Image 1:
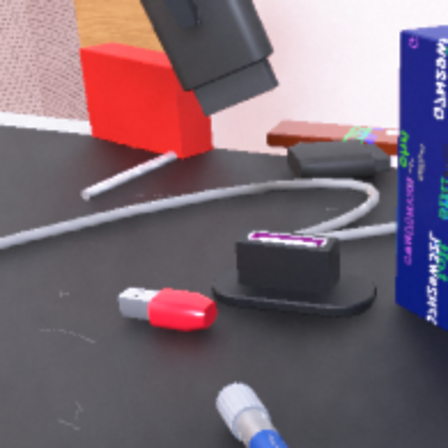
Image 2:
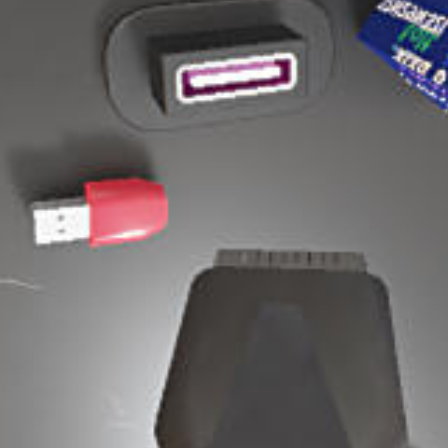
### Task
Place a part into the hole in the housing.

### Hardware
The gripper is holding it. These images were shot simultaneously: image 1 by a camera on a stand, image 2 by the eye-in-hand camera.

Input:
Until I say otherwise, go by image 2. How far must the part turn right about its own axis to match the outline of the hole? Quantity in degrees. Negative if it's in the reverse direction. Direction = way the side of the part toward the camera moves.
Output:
0
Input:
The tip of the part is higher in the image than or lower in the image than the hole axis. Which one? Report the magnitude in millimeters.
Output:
lower, 17 mm
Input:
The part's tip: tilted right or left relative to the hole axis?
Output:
right
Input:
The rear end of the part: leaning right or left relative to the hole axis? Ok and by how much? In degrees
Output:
left, 24 degrees
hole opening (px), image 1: [287, 238]
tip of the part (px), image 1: [242, 101]
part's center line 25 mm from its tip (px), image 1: [202, 15]
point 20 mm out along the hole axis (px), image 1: [284, 179]
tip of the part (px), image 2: [290, 264]
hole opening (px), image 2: [237, 77]
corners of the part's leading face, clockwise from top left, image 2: [216, 247], [365, 252], [363, 281], [217, 277]
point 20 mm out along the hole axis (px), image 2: [269, 108]
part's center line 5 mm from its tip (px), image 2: [289, 282]
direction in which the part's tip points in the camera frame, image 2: [0.05, -0.42, 0.91]
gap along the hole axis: 48 mm
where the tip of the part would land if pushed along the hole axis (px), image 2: [211, 154]
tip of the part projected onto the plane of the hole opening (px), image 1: [252, 254]
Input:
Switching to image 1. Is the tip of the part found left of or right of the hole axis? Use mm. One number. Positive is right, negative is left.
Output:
-12
